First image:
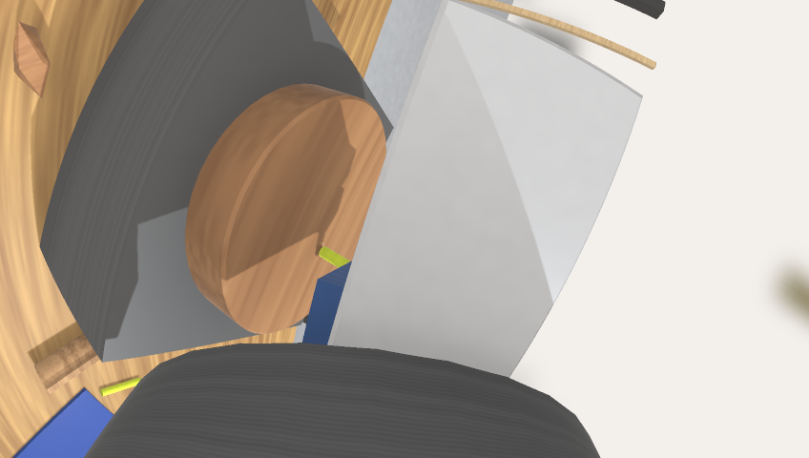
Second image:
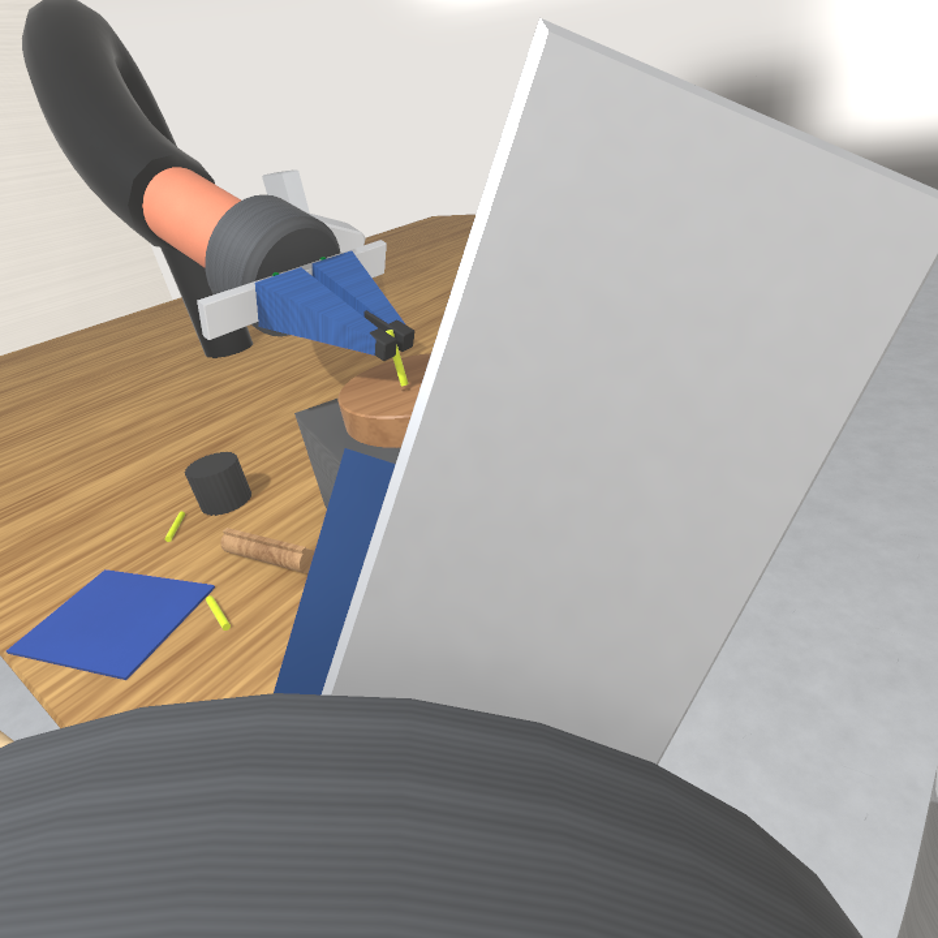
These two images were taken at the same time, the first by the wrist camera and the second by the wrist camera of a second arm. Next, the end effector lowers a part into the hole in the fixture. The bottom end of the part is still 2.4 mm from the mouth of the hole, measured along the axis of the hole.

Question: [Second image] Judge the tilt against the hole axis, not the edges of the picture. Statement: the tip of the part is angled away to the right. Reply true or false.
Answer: true
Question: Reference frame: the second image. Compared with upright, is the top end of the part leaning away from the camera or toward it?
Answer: away
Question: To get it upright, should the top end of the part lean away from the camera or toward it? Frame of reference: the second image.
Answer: toward
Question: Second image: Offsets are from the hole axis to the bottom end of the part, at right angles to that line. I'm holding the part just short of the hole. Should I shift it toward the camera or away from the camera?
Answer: I should shift it toward the camera.
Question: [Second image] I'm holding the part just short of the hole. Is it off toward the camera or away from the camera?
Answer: It's off away from the camera.
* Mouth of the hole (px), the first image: [319, 249]
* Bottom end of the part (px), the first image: [323, 251]
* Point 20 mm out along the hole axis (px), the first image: [364, 273]
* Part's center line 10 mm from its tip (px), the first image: [343, 263]
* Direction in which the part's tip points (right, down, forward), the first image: [-0.83, -0.39, 0.40]
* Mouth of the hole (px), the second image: [406, 389]
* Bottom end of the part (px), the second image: [404, 384]
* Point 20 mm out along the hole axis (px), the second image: [399, 355]
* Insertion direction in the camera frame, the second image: [0.14, 0.85, 0.51]
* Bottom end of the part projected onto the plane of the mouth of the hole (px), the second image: [405, 388]
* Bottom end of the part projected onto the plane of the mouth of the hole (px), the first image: [317, 248]
